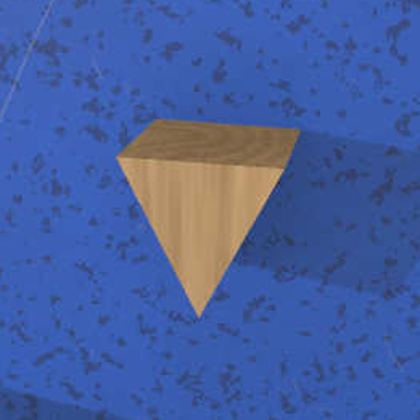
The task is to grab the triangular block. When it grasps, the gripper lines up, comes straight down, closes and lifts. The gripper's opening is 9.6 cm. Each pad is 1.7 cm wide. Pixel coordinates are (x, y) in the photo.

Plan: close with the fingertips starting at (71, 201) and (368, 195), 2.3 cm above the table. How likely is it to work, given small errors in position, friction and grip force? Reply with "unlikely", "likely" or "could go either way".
could go either way
